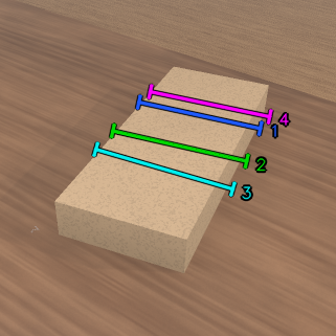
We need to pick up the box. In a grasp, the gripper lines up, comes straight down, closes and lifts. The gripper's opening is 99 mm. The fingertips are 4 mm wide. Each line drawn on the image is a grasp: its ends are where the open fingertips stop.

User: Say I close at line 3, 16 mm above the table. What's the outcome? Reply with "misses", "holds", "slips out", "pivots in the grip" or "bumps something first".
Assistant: holds
